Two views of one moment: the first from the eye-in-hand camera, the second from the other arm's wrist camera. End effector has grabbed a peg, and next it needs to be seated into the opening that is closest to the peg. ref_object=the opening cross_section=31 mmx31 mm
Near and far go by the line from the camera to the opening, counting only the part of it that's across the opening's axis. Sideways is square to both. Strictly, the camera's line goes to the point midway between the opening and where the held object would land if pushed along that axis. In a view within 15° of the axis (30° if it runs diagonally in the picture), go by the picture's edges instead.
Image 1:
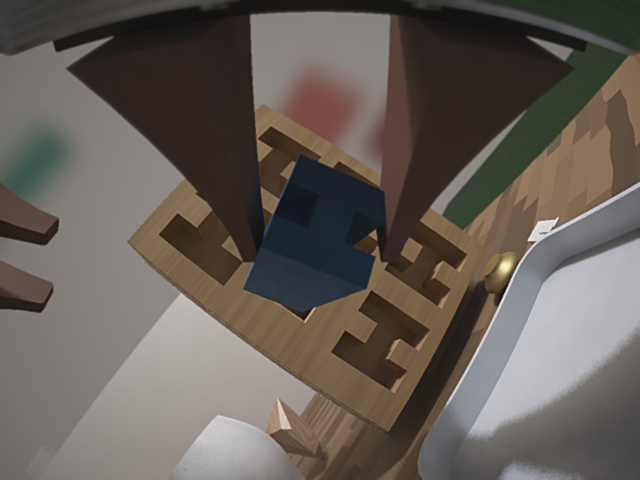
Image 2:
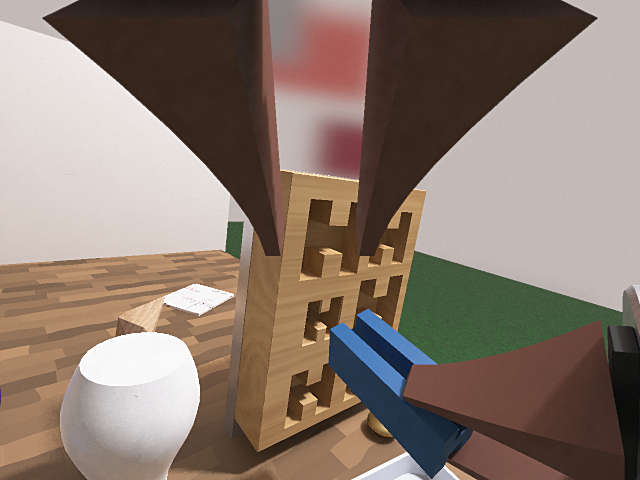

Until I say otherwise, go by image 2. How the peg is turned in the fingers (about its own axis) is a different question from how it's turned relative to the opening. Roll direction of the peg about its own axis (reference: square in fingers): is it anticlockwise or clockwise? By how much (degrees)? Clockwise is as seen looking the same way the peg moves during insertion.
18° clockwise

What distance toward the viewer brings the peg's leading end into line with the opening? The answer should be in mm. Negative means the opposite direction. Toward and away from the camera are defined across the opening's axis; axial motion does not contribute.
-9.6

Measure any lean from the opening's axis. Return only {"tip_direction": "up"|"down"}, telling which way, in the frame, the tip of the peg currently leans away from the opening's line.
{"tip_direction": "up"}

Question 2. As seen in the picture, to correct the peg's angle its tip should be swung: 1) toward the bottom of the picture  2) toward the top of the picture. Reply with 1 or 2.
1

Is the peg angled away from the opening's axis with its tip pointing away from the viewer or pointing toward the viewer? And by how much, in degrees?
6° toward

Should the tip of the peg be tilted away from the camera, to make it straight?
Yes

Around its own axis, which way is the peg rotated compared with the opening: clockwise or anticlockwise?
Anticlockwise

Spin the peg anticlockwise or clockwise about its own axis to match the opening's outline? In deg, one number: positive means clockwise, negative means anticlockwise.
17
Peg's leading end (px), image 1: (283, 271)
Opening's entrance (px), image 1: (297, 283)
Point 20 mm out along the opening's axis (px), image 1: (300, 273)
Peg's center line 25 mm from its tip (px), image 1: (293, 260)
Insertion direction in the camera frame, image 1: [-0.13, 0.36, 0.92]
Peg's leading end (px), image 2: (348, 336)
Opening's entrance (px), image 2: (323, 320)
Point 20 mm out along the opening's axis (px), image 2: (342, 333)
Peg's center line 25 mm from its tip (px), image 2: (377, 363)
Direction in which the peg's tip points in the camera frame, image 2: [-0.59, -0.41, 0.70]
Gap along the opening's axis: 32.5 mm
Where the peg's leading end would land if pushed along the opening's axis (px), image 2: (316, 315)
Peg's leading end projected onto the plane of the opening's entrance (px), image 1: (281, 288)

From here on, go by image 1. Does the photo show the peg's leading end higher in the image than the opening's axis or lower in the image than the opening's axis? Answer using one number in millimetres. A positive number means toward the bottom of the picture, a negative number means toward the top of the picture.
3.5

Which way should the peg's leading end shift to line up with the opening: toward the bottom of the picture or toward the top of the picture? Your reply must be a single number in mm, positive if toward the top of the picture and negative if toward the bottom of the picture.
3.5
